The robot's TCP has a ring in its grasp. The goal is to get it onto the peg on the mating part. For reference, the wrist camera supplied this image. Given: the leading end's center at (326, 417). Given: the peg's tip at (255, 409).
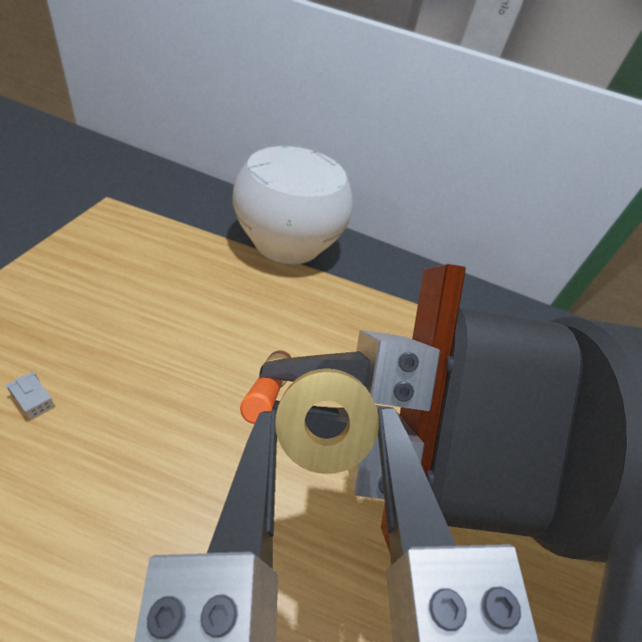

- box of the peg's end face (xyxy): [242, 396, 268, 422]
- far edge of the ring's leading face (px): (316, 464)
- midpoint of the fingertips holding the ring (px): (326, 413)
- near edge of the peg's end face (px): (257, 397)
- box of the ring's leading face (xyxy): [277, 368, 375, 465]
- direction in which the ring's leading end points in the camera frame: [-0.01, -0.05, 1.00]
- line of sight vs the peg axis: 17°
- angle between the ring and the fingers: 52°
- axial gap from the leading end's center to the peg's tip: 2.6 mm
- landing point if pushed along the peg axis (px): (326, 414)
